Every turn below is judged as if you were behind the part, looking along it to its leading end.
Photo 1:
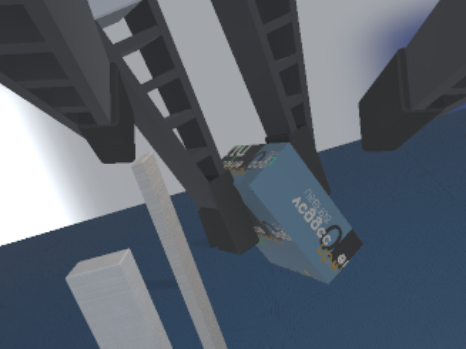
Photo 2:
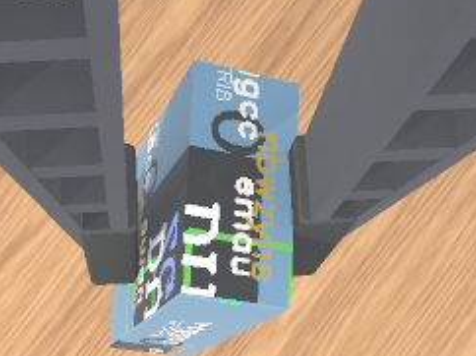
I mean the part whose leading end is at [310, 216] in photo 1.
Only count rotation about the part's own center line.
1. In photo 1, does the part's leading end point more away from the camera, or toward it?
toward

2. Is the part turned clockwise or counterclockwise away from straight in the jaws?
clockwise
